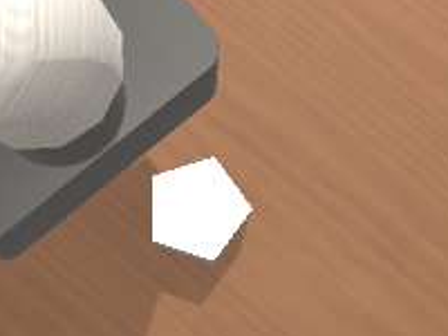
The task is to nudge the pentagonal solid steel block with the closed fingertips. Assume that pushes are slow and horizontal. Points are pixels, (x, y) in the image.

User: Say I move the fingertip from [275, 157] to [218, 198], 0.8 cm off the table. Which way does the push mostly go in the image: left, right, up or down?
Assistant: left

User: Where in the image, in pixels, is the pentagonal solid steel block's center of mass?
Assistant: [197, 211]

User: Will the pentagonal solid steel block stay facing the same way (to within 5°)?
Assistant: Yes.
